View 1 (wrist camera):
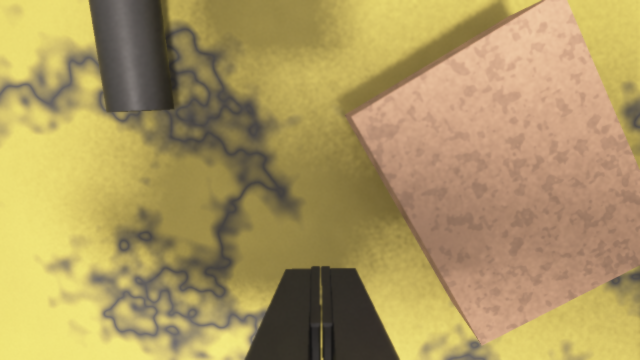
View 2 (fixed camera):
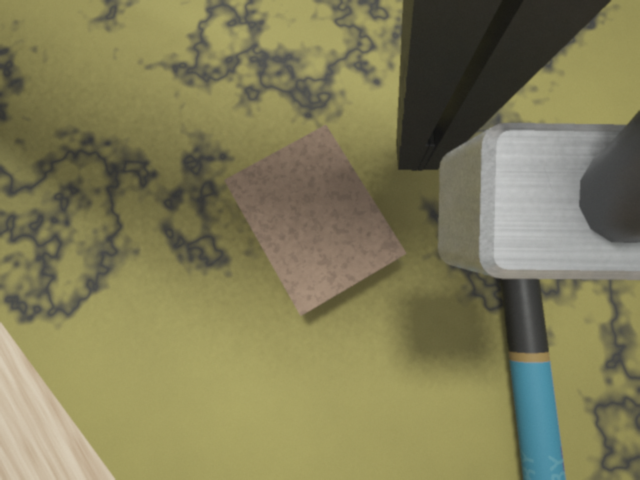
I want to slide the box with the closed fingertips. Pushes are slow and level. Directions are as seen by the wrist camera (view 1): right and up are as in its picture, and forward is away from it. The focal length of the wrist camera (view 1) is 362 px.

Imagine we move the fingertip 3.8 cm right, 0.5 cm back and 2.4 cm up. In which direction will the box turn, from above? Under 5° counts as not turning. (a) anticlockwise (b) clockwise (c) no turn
c

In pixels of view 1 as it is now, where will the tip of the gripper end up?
(470, 196)

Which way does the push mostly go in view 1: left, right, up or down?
right

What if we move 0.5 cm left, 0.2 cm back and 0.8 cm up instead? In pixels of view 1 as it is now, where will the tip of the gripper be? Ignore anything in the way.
(300, 257)

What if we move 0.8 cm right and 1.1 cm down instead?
(351, 326)

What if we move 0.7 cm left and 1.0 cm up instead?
(293, 250)

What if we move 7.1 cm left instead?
(55, 286)
